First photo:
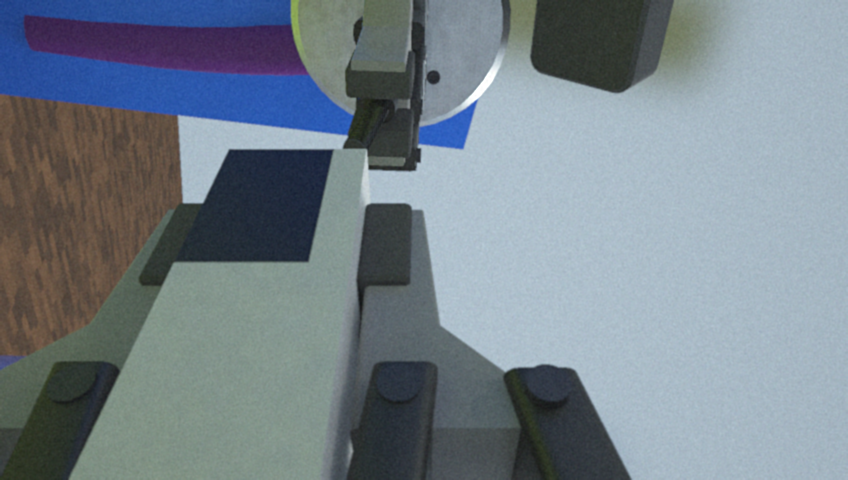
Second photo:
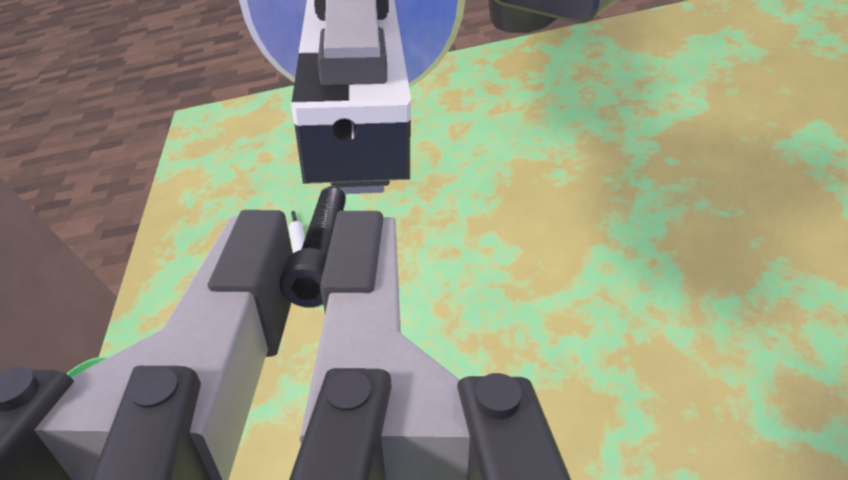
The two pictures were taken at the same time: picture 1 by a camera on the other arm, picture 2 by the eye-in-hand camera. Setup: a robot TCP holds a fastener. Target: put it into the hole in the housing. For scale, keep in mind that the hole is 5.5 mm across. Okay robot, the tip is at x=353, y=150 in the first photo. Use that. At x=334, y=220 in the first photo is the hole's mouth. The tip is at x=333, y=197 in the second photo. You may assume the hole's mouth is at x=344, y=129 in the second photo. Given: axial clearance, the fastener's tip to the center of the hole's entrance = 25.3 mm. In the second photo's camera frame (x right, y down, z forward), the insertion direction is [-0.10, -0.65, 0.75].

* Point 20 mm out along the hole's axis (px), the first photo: x=346, y=156
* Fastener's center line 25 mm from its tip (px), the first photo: x=380, y=105
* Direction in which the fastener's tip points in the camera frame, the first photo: [-0.16, 0.55, -0.82]
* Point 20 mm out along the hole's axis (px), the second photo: x=344, y=183
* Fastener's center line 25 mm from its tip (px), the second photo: x=309, y=277
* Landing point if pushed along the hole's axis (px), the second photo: x=335, y=127
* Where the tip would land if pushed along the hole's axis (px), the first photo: x=340, y=229

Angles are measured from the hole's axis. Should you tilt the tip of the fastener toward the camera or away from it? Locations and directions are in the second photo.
toward

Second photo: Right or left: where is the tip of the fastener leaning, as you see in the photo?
right

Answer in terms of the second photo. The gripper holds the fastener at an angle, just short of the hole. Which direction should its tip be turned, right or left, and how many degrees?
Left, 7 degrees

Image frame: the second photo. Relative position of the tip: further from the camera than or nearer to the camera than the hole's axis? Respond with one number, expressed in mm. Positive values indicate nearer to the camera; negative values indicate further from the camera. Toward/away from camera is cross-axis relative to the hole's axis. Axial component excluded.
0.5

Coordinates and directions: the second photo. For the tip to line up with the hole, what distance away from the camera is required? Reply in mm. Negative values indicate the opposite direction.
0.5

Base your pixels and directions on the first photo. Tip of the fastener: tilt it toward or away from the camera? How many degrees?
Away, 4°

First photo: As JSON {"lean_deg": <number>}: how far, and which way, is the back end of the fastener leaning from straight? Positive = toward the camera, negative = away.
{"lean_deg": -4}
